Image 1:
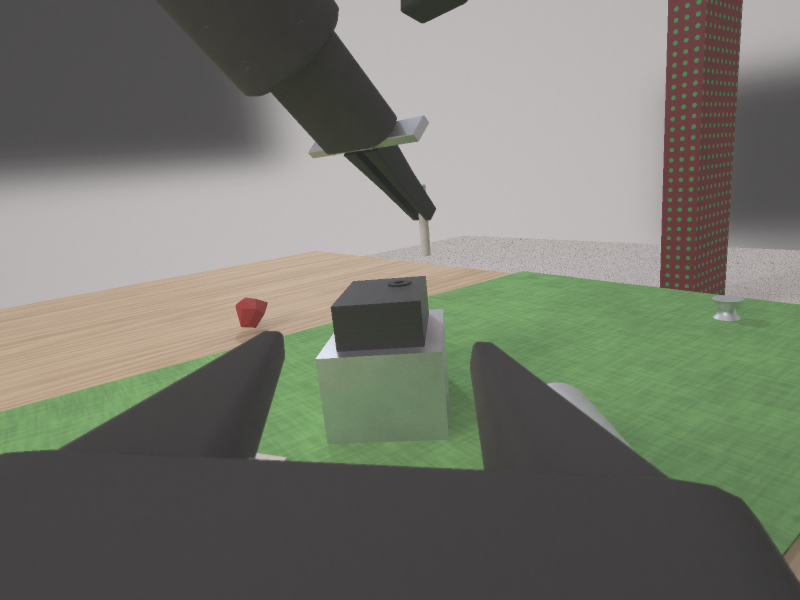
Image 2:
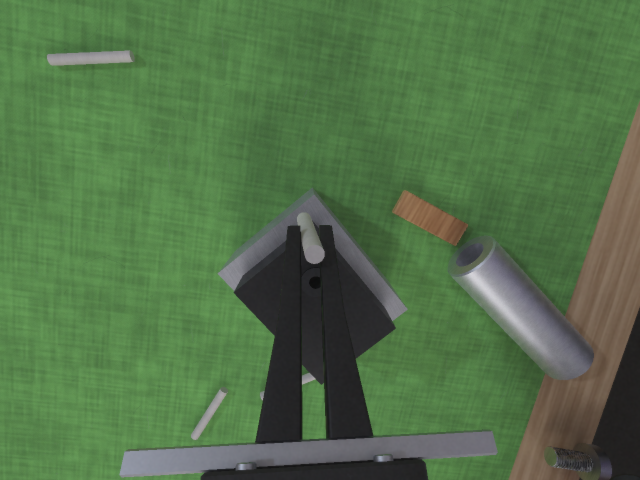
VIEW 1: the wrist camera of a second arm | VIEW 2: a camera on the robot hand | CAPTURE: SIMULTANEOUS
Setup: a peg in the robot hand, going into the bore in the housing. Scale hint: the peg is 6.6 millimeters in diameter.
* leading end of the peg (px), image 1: (426, 255)
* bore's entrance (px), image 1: (399, 282)
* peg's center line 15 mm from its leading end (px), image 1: (424, 234)
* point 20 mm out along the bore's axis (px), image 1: (396, 253)
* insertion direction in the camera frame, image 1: [0.09, 0.97, 0.24]
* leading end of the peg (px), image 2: (303, 219)
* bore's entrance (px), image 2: (315, 282)
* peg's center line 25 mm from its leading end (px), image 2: (308, 233)
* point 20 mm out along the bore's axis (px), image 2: (316, 296)
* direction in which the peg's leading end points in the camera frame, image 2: [-0.14, -0.30, 0.94]
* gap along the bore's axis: 12.2 mm
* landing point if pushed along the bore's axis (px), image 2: (304, 215)
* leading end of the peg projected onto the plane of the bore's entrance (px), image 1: (427, 271)
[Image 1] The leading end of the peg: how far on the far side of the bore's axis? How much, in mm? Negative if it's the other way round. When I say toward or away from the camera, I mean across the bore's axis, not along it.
29.4
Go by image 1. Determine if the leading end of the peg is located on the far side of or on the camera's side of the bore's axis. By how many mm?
29.4 mm to the far side
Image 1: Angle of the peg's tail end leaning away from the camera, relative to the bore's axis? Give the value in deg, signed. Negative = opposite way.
-6
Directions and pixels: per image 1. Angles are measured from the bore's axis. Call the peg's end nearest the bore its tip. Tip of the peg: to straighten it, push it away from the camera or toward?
Toward
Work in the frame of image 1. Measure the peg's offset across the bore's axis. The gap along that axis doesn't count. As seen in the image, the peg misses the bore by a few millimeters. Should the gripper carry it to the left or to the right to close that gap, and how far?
To the left, 20.3 mm
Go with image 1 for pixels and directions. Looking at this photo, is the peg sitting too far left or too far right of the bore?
It's sitting too far right.
